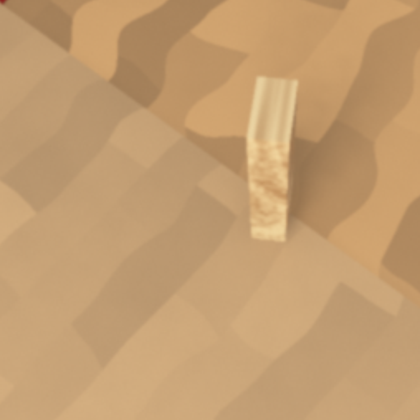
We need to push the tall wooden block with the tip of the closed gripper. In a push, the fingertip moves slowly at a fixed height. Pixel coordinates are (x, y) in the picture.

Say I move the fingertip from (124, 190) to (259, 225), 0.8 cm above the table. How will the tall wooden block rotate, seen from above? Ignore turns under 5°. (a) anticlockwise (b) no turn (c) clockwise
a

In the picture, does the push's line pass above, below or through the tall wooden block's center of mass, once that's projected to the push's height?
Below it

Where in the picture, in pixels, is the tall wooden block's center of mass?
(272, 166)

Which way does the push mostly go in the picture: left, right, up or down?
right
